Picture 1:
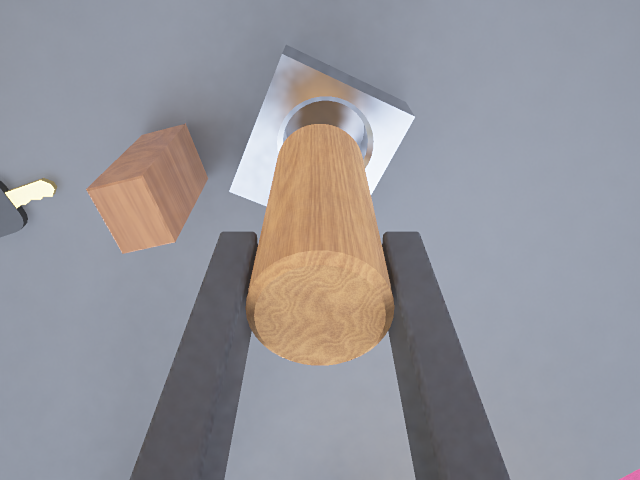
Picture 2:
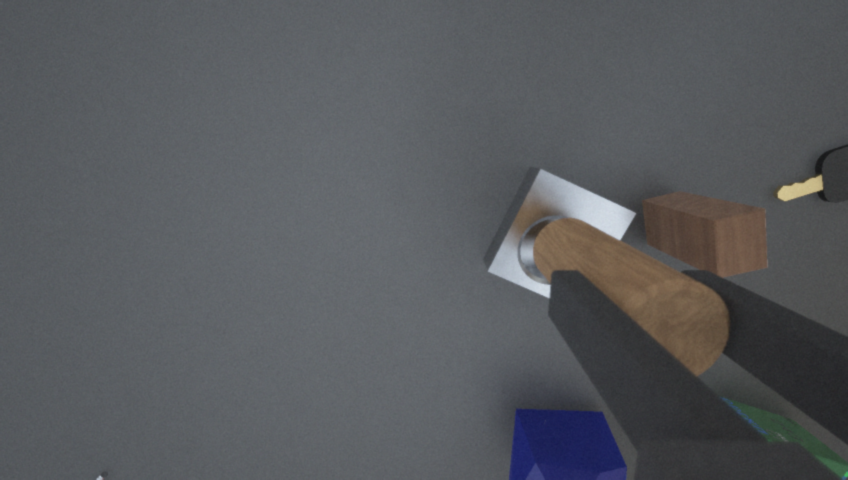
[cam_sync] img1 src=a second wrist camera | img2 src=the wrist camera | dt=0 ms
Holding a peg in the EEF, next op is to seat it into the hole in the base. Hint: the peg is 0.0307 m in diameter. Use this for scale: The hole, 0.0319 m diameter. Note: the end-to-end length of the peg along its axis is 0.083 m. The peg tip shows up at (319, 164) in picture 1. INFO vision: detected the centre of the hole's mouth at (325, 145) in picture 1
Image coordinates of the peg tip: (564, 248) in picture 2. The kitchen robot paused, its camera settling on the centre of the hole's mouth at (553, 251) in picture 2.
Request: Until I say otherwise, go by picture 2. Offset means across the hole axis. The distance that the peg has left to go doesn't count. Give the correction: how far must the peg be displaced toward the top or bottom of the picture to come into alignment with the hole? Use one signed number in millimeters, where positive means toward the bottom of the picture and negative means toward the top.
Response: +4 mm

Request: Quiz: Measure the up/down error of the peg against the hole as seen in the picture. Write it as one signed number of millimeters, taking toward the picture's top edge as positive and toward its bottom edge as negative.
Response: +4 mm

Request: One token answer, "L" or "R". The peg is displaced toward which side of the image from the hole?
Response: R

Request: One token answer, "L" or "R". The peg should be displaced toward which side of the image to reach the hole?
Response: L
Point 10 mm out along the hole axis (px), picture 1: (325, 155)
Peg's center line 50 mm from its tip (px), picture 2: (613, 289)
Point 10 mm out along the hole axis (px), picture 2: (560, 257)
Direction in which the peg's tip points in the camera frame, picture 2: [0.03, -0.25, 0.97]
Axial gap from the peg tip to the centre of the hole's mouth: 9 mm
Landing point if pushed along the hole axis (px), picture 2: (558, 243)
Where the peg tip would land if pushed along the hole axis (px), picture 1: (319, 155)

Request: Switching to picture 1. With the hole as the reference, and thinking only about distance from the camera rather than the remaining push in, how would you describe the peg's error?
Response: Further from the camera than the target

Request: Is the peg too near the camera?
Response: No
